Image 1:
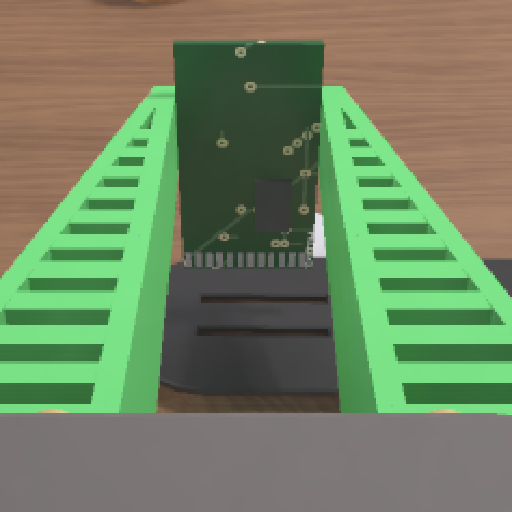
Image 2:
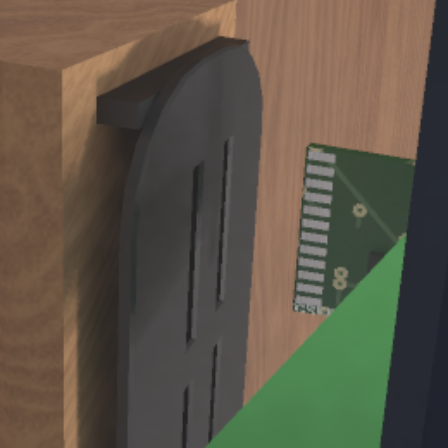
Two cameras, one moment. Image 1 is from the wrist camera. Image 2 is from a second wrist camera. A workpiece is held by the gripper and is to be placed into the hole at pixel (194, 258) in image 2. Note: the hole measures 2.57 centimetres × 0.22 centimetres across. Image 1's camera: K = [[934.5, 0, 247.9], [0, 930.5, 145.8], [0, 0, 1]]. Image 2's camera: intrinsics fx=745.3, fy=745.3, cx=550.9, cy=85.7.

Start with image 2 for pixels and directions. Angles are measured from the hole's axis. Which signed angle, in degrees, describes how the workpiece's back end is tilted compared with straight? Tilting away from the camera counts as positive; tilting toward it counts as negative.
-2°

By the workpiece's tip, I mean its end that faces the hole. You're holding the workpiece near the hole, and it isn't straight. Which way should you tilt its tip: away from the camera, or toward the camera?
toward

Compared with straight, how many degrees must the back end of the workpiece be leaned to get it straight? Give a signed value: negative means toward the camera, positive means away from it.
+2°

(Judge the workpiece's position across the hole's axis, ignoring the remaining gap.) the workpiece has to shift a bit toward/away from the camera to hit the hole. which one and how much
toward, 3 mm

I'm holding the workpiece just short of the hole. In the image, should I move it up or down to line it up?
down

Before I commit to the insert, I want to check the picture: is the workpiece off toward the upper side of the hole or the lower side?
It's off toward the upper side in the picture.
